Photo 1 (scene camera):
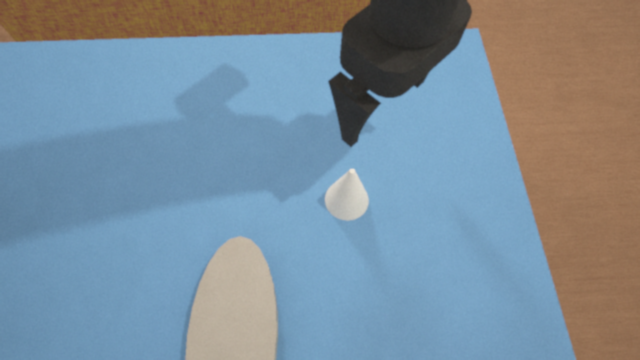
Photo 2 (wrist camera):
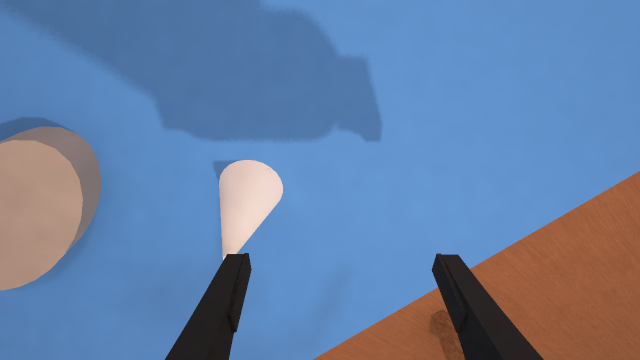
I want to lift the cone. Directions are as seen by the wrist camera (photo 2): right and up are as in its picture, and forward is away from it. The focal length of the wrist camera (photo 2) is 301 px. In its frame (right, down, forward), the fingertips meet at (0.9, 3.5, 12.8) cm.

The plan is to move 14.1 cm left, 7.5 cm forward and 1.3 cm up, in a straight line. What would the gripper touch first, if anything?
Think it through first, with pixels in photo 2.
Path of the gripper's tip: (342, 261) to (125, 212)
Height above the table: 7.9 cm to 0.9 cm
After 9.7 cm, a finger hits the cone at (255, 223).
Answer: The cone

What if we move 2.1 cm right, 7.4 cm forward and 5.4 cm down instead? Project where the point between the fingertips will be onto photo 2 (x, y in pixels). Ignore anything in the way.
(365, 312)

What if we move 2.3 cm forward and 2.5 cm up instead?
(338, 199)

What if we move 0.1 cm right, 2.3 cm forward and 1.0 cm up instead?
(340, 229)
